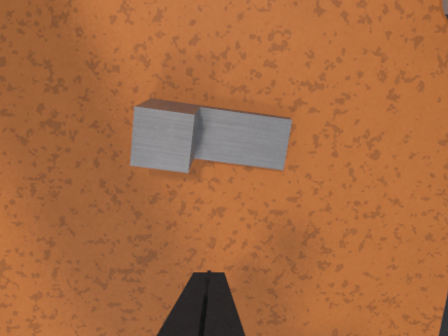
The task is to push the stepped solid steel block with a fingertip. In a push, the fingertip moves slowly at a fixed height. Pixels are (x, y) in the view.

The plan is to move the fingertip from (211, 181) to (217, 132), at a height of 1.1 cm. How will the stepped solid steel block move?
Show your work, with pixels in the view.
In the view, it goes mostly up.
The center of mass is at (192, 134).
The push's line passes right of the center of mass.
Pushing up, right of the center of mass, turns it counterclockwise.
Answer: It slides, and turns counterclockwise by about 35° (seen from above).
